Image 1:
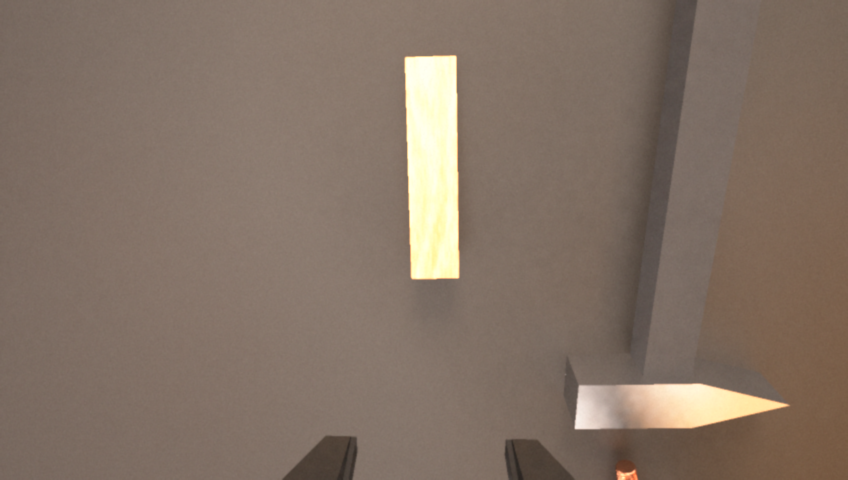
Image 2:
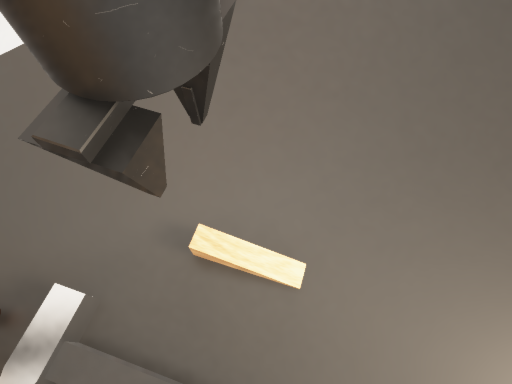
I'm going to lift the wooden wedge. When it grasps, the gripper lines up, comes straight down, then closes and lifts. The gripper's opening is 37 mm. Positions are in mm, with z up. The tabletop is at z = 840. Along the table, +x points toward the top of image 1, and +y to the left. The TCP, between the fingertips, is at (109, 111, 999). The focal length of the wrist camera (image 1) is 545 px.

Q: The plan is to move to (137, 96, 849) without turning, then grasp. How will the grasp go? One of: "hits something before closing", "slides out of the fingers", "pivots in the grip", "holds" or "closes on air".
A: hits something before closing

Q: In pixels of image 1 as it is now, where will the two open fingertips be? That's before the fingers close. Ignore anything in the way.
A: (426, 174) and (502, 175)

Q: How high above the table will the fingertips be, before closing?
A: 9 mm
